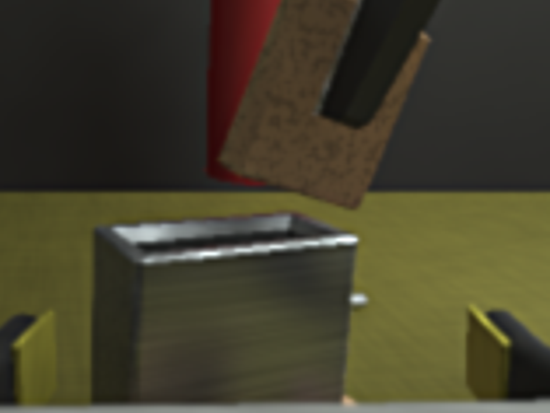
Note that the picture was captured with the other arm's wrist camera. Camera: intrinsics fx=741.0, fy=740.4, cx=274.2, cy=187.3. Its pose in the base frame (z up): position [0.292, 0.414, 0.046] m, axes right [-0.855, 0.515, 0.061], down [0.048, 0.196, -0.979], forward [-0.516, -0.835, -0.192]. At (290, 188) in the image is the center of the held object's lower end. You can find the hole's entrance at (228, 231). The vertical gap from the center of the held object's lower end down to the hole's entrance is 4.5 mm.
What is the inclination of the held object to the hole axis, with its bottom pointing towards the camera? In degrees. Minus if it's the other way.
4

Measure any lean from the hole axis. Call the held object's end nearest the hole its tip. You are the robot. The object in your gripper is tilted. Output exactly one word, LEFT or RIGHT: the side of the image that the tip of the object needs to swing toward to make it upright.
RIGHT

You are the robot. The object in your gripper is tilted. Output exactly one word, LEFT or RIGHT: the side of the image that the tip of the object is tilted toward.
LEFT

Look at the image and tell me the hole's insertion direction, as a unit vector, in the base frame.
[0.00, 0.00, -1.00]

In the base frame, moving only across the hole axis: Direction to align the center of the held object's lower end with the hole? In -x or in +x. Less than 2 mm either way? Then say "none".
+x

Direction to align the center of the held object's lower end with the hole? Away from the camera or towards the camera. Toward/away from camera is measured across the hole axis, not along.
Towards

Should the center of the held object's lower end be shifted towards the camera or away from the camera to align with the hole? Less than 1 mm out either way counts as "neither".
Towards

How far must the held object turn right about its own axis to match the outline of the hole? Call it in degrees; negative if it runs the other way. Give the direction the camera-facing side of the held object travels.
-2

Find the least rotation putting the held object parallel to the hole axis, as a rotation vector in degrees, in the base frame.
[6, 17, 0]

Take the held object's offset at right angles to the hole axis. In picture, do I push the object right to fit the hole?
No

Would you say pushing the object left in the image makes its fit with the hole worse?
No

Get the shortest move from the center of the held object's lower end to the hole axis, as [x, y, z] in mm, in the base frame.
[15.6, 7.3, 0.0]

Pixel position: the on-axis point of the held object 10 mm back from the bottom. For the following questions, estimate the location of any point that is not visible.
(311, 134)

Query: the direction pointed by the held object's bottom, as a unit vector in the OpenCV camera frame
[-0.37, 0.92, 0.12]

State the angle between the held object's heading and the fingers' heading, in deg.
0°

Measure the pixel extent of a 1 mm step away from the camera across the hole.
1.7

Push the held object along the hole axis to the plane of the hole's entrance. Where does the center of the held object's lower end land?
(288, 214)
